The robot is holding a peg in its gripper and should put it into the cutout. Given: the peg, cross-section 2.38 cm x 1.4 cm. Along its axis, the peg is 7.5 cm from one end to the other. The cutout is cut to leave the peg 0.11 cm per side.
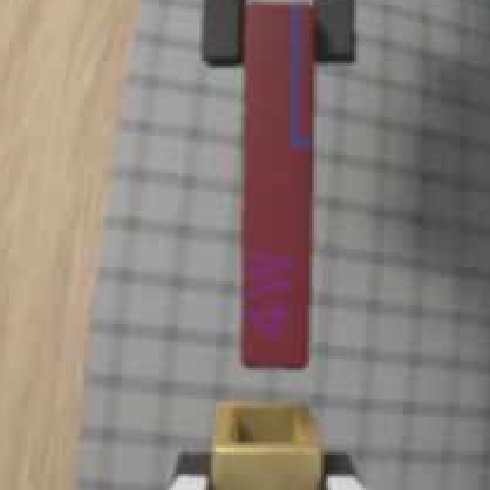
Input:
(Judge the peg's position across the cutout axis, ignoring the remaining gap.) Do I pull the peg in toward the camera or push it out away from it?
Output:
Push it out away from the camera, 4.0 mm.
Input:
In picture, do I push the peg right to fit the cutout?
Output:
No
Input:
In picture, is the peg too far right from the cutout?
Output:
Yes
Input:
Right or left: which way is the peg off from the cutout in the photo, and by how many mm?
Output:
Right, 1.7 mm
